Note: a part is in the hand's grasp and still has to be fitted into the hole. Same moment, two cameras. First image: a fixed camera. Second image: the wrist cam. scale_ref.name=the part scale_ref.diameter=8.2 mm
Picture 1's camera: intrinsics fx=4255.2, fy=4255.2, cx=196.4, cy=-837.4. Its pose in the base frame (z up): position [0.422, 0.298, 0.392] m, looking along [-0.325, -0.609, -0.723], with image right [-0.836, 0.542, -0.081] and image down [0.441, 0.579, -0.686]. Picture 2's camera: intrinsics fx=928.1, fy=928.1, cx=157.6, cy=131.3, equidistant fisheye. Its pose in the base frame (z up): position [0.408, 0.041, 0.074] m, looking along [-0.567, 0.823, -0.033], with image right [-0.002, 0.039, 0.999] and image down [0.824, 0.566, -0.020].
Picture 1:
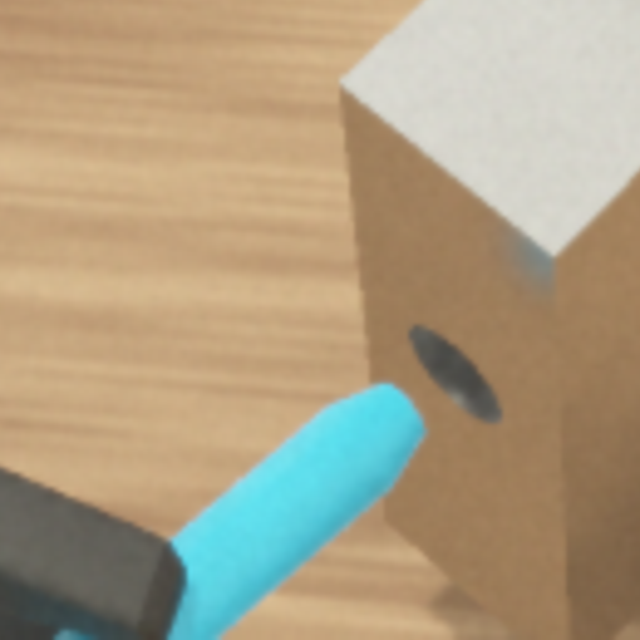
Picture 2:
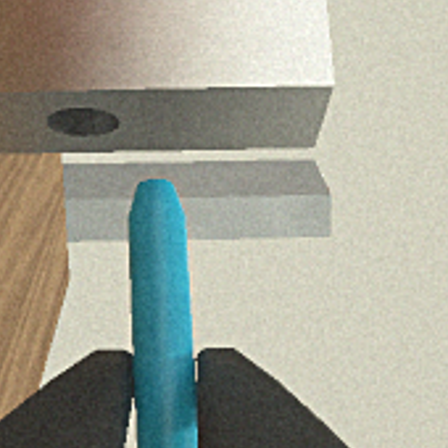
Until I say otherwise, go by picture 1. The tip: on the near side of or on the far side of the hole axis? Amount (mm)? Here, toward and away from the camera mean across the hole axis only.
10.6 mm to the near side
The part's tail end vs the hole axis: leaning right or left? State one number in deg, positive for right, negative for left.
-4.2
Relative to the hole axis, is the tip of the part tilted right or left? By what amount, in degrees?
4.2° right
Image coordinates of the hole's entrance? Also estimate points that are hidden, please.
[455, 374]
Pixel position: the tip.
[402, 410]
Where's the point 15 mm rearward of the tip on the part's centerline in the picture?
[266, 526]
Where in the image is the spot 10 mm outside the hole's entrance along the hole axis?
[374, 456]
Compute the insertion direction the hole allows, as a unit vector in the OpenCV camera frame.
[0.70, -0.55, 0.45]
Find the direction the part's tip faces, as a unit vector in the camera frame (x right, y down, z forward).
[0.75, -0.49, 0.44]
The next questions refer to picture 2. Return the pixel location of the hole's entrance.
[82, 122]
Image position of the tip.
[155, 186]
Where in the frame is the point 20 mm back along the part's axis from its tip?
[161, 322]
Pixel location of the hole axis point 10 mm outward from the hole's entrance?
[81, 188]
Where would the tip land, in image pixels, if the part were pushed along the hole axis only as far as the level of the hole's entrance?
[154, 128]
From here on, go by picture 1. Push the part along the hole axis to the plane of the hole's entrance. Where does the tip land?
[475, 336]
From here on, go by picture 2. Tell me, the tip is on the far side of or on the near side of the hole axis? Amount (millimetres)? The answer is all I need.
2.0 mm to the far side
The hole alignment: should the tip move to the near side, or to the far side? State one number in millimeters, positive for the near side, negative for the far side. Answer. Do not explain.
+2.0
